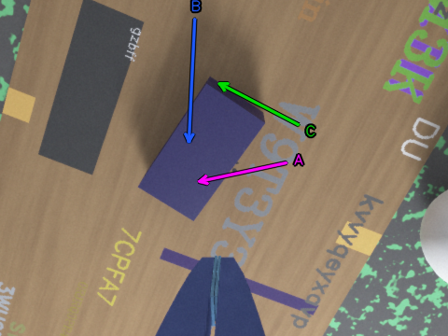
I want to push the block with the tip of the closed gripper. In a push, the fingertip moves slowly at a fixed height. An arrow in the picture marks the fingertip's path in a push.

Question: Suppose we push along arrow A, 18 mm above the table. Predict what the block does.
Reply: It slides, and turns clockwise by about 25° (seen from above).
